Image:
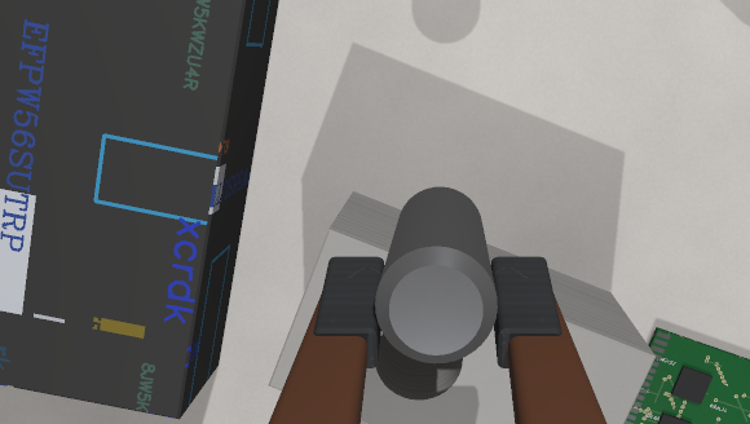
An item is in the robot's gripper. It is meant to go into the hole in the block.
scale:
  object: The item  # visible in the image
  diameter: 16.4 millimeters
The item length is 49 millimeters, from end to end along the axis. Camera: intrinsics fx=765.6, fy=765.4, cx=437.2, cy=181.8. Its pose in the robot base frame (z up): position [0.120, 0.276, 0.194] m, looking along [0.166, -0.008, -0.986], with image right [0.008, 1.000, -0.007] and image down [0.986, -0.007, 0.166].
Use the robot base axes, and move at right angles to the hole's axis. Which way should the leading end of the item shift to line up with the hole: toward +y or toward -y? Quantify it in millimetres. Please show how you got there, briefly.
Move to the right ≈ -2.8 mm, along [0.06, 1.00, 0.00]
Move away from the viewer ≈ 29.4 mm, along [1.00, -0.06, 0.00]
y: -2.8 × 1.0 + 29.4 × -0.06 = -4.6 mm
=> 4.6 mm -y

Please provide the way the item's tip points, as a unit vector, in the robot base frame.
[0.00, 0.01, -1.00]

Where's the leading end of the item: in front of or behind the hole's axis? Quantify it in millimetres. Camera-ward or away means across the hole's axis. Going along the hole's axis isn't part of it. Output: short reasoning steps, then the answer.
Tip at [440, 226], hole at [418, 358]
Gap along the axis ≈ 4.7 mm
Pushed straight in, it lands at [440, 221]
Its miss has a component of 138.5 px toward the viewer
Scale that way ≈ 4.71 px/mm
Offset = 138.5 / 4.71 = 29.4 mm
=> 29.4 mm in front

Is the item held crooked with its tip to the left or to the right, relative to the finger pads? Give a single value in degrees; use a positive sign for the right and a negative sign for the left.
1

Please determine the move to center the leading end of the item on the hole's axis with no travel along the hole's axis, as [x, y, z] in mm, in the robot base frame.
[29.2, -4.7, 0.0]

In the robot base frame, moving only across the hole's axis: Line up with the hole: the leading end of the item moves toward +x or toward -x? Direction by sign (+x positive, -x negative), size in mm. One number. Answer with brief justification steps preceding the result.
Move to the right ≈ -2.8 mm, along [0.06, 1.00, 0.00]
Move away from the viewer ≈ 29.4 mm, along [1.00, -0.06, 0.00]
x: -2.8 × 0.06 + 29.4 × 1.0 = 29.2 mm
=> 29.2
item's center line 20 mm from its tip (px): [438, 252]
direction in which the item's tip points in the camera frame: [0.01, -0.17, 0.99]
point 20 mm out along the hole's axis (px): [415, 402]
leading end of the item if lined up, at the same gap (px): [417, 367]
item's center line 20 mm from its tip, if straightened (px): [439, 252]
